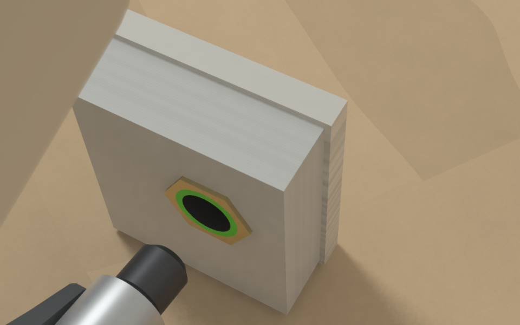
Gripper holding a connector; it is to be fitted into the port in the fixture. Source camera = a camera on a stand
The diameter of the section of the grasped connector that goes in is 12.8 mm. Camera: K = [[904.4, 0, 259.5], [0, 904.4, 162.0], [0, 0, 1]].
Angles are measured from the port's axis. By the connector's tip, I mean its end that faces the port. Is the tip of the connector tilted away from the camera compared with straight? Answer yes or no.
yes
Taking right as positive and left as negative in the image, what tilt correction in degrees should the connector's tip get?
-5°
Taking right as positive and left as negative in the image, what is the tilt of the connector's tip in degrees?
5°
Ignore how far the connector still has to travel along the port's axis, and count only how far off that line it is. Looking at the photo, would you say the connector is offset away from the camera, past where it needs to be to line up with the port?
No
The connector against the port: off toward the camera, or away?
toward the camera
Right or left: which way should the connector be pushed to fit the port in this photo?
It should be pushed to the right.
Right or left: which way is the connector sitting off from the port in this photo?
left
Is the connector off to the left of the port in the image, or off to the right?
It's off to the left.
